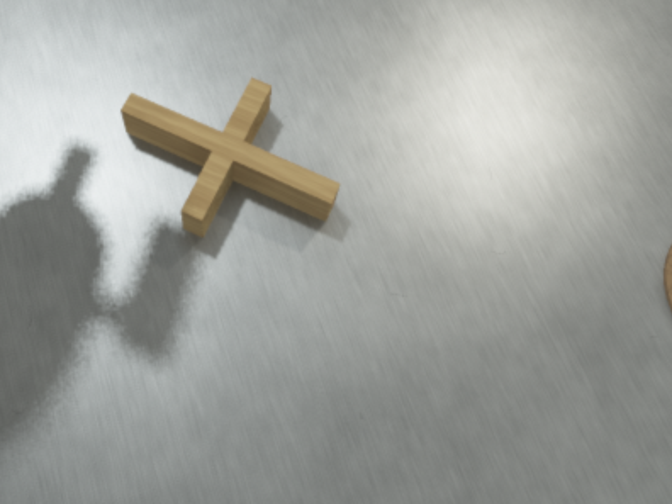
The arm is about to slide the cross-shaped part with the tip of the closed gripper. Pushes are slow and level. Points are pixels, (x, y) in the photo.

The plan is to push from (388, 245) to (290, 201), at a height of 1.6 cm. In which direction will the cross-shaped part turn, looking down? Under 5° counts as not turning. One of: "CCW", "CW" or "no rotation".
no rotation
